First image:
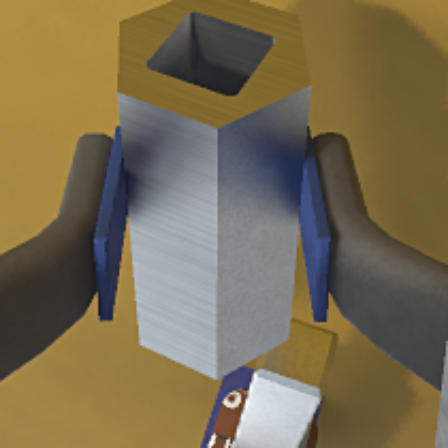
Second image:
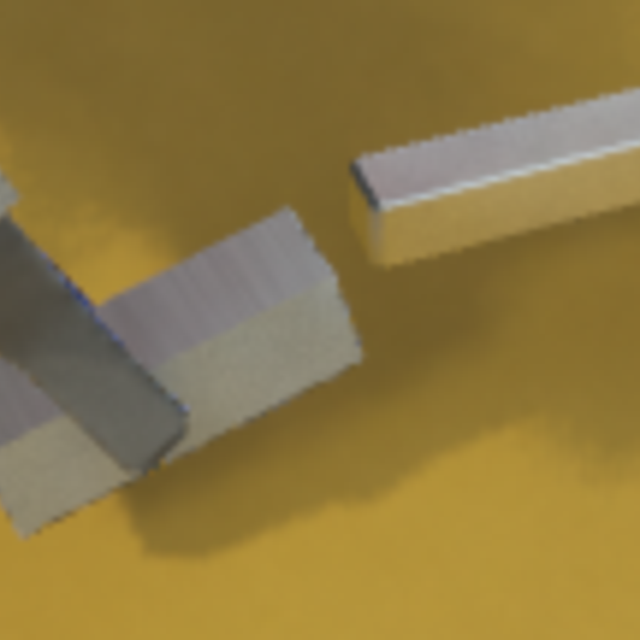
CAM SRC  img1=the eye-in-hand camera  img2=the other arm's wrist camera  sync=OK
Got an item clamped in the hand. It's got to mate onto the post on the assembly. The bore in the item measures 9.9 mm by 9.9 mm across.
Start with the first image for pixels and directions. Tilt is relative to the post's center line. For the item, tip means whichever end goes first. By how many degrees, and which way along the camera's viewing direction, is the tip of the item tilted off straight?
10° toward the camera

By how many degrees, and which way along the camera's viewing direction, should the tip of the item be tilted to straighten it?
10° away from the camera

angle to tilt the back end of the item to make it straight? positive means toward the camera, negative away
+10°

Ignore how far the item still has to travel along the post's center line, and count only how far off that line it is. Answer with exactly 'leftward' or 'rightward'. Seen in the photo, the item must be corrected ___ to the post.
rightward

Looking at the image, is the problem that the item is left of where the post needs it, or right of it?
It's left of it.

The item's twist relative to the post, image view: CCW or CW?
CW

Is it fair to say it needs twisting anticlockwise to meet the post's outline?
Yes

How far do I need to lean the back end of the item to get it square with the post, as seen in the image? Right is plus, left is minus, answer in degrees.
7°

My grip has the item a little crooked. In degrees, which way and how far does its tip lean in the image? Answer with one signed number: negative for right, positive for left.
-7°
